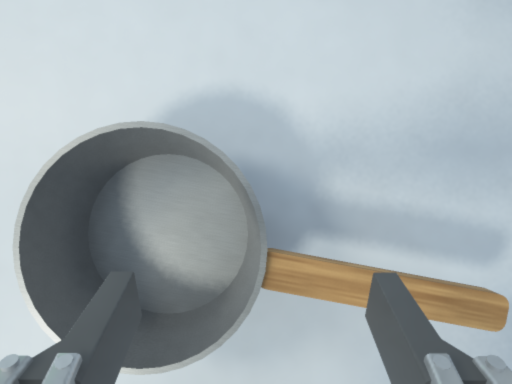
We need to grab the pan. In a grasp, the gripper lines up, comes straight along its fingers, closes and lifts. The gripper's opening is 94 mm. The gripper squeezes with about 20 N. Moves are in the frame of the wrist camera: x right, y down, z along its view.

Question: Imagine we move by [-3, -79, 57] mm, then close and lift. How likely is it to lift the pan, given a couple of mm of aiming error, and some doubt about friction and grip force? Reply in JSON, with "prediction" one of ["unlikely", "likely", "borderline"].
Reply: {"prediction": "unlikely"}
